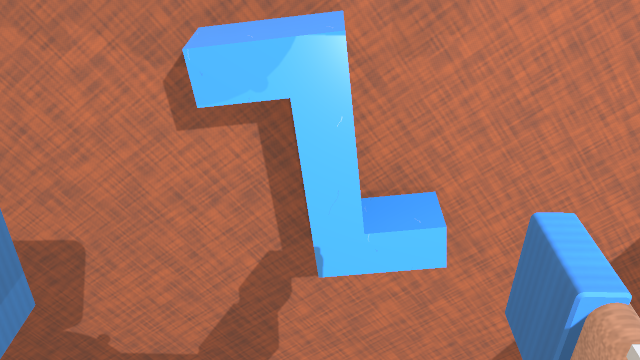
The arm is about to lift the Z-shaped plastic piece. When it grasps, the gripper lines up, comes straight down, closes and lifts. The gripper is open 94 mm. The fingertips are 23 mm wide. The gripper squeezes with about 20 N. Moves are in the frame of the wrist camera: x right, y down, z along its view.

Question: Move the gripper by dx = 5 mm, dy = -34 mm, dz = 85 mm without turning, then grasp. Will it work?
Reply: Yes.

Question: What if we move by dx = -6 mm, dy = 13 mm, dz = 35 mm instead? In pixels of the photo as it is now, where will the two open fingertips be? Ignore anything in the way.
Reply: (72, 288) and (439, 295)

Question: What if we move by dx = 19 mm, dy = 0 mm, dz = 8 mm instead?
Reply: (134, 251) and (593, 259)
